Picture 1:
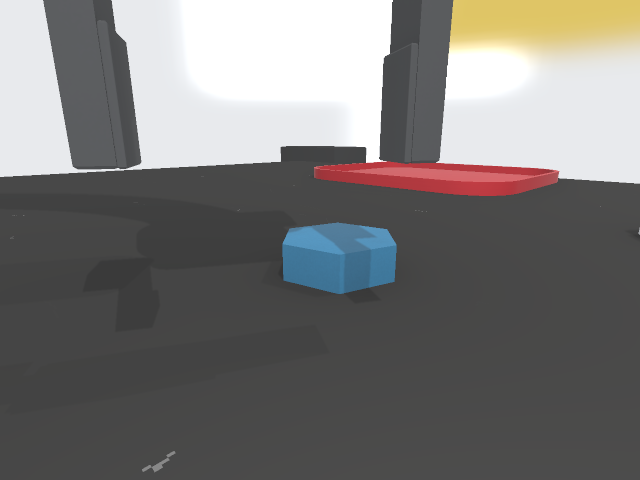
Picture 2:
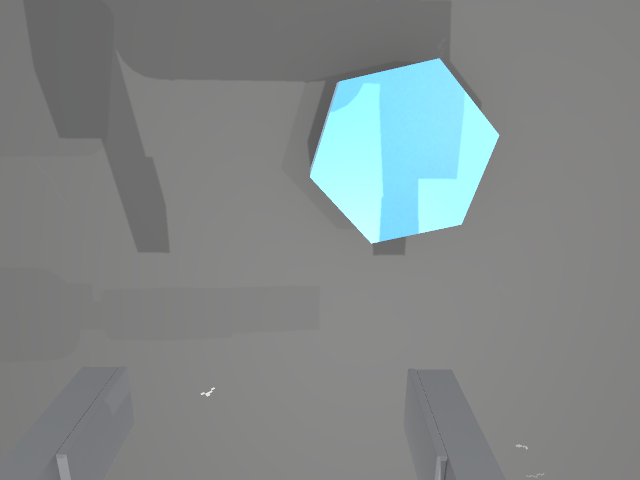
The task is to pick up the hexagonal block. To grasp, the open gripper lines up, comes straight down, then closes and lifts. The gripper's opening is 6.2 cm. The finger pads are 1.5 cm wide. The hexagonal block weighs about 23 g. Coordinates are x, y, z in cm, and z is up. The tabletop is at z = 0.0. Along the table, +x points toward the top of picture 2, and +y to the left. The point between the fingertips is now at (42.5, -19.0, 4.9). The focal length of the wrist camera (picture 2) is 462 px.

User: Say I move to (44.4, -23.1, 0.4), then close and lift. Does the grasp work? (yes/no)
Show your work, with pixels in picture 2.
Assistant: Open fingertips: (315, 249) and (517, 251)
Their height above the table: 0.4 cm
Way in: clear.
The fingers overlap it by 1.1 cm from their tips.
They only catch its edge, so the first finger pushes it aside.
Answer: no

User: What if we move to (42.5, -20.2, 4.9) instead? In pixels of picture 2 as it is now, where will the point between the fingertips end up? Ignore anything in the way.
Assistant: (324, 395)

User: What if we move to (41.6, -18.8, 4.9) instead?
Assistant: (262, 427)

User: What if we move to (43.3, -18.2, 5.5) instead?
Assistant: (229, 379)
